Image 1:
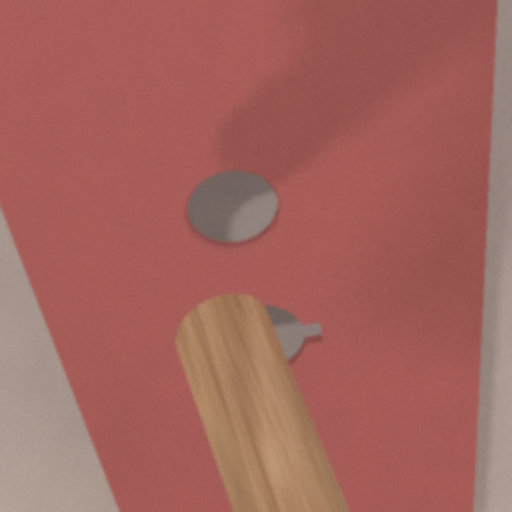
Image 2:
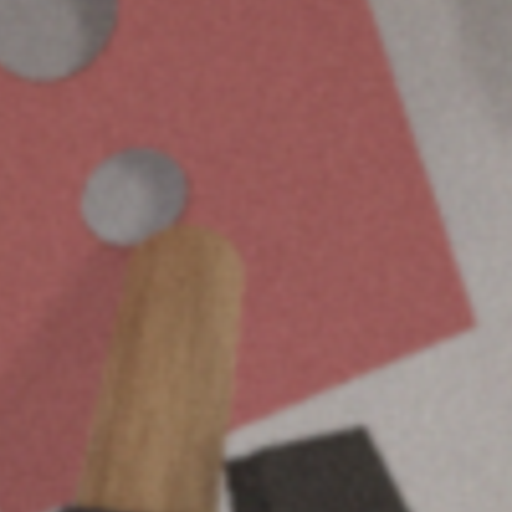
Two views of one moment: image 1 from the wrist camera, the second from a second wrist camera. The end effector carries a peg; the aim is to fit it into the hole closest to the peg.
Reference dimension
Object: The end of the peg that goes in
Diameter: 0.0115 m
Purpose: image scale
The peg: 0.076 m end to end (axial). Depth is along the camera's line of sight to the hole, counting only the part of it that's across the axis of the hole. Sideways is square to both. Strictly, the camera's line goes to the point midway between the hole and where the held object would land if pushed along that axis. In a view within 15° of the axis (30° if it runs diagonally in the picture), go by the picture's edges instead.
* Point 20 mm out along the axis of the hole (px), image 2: (161, 274)
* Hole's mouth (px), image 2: (135, 200)
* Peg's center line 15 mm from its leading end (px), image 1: (257, 424)
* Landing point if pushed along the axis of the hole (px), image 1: (217, 211)
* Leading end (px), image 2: (183, 277)
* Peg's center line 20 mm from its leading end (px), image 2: (166, 382)
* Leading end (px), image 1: (222, 331)
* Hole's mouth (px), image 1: (232, 212)
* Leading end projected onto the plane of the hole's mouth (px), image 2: (152, 197)
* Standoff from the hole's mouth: 21.6 mm
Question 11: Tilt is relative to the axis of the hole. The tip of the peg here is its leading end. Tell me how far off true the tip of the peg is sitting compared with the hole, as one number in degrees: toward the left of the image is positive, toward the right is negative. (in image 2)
-13°
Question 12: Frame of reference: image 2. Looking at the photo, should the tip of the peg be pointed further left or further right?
It should be pointed further left.
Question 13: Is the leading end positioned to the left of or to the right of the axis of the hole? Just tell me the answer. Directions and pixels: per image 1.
Left
